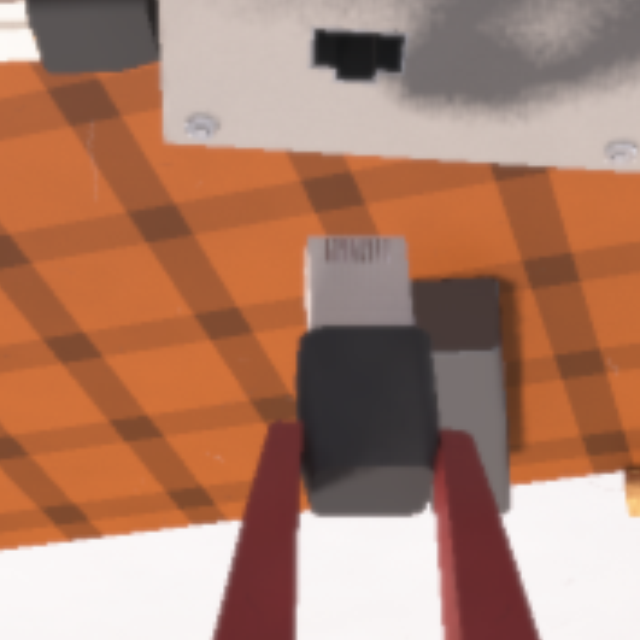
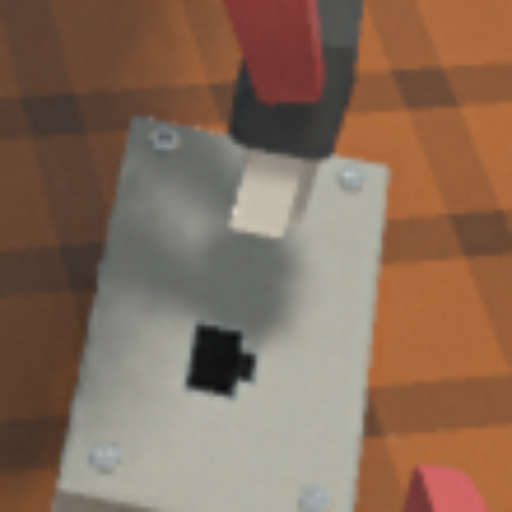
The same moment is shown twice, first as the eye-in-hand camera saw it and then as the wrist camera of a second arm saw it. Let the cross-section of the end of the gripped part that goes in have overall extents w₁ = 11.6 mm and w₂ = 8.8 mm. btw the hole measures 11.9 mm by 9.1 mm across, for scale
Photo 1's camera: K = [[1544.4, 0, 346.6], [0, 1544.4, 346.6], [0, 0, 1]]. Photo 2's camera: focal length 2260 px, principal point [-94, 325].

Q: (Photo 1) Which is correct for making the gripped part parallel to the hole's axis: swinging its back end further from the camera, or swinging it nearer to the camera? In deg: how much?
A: 0 degrees
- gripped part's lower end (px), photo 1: [354, 252]
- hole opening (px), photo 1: [358, 50]
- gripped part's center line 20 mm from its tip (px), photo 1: [364, 393]
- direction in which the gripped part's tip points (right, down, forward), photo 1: [-0.05, -0.83, 0.56]
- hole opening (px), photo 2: [214, 360]
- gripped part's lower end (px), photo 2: [260, 203]
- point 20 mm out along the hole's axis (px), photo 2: [241, 269]
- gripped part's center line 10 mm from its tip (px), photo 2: [275, 146]
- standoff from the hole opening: 33.5 mm
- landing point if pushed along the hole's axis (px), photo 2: [214, 359]
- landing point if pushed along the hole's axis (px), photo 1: [358, 50]
